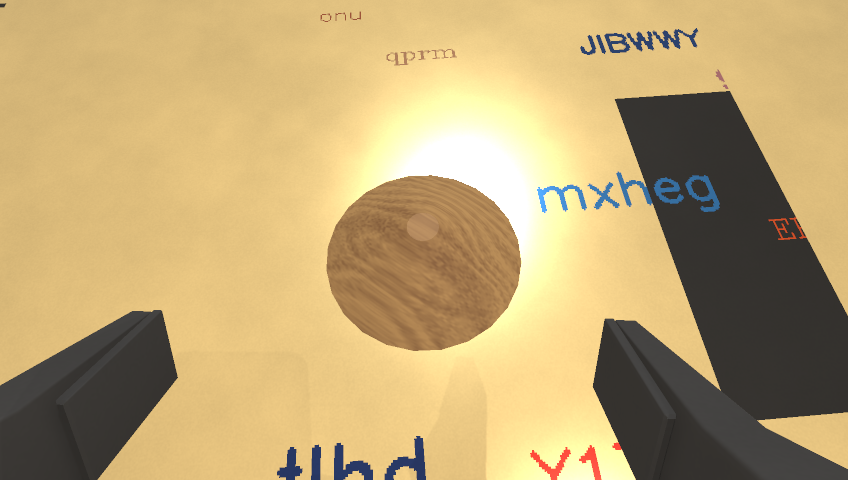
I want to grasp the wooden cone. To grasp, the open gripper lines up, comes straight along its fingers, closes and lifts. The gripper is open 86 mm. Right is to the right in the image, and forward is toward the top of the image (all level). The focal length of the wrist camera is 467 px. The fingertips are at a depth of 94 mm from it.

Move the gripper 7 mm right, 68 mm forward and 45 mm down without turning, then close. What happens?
It slips out as the fingers close.
